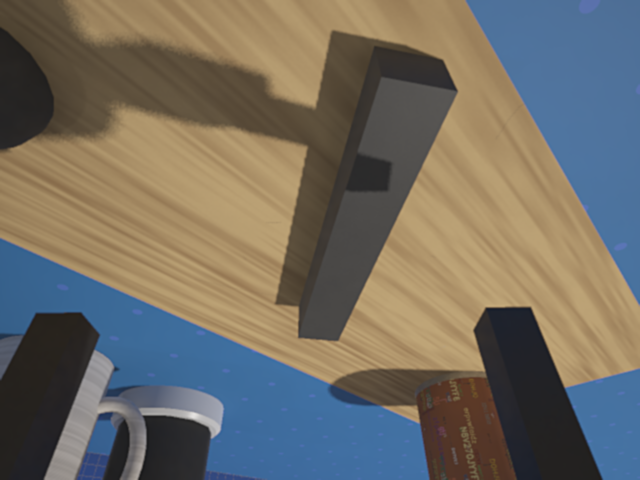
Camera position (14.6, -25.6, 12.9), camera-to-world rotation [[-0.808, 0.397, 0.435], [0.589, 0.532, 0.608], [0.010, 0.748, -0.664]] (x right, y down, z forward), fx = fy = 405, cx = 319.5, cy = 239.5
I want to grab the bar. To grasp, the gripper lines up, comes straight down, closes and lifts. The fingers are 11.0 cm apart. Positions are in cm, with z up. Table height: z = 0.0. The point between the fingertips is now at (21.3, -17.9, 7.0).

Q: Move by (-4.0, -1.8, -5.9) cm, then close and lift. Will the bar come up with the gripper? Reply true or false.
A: true
